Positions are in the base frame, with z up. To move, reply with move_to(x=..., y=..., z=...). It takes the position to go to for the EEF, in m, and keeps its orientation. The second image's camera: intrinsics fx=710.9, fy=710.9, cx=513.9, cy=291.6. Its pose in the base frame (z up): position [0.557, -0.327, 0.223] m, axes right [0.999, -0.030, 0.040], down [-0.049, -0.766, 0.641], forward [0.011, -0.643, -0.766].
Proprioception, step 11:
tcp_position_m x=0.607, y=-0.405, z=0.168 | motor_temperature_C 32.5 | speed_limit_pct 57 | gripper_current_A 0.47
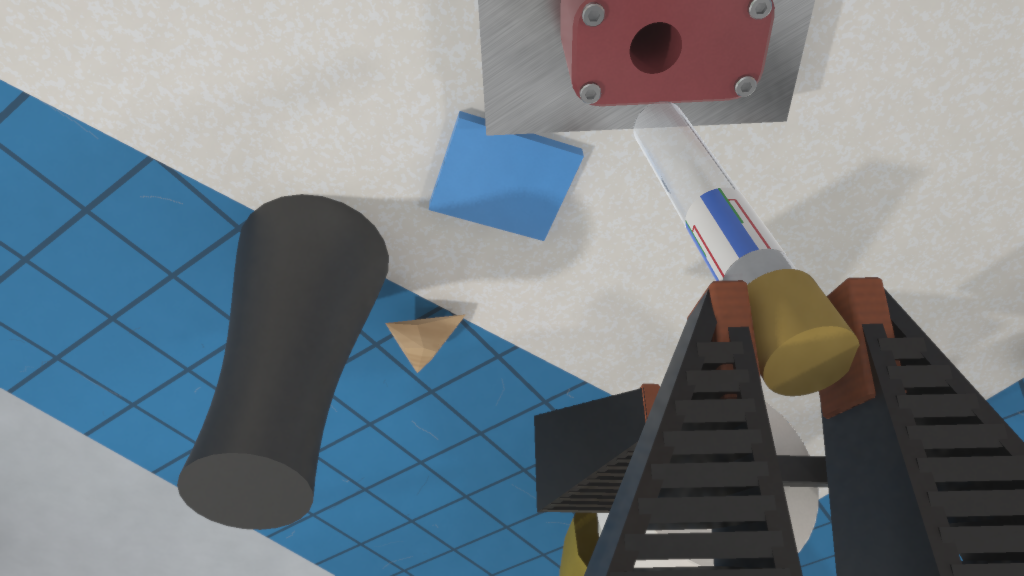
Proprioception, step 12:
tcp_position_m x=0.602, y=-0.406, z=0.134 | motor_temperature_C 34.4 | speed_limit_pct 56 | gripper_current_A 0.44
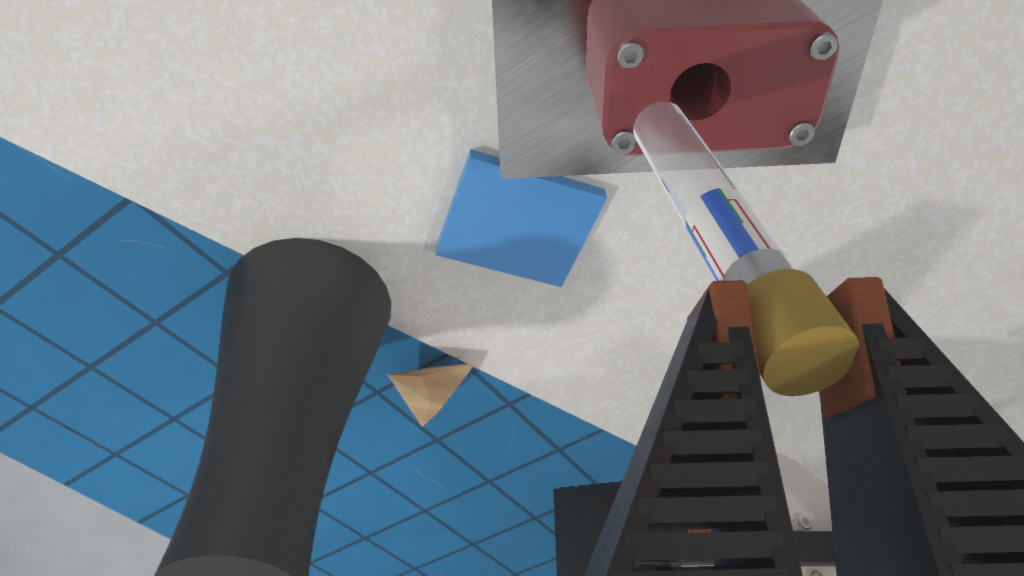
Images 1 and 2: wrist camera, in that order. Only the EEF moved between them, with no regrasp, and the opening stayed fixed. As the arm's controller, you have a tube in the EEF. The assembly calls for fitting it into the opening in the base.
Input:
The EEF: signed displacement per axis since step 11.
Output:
x=-0.005, y=-0.001, z=-0.034
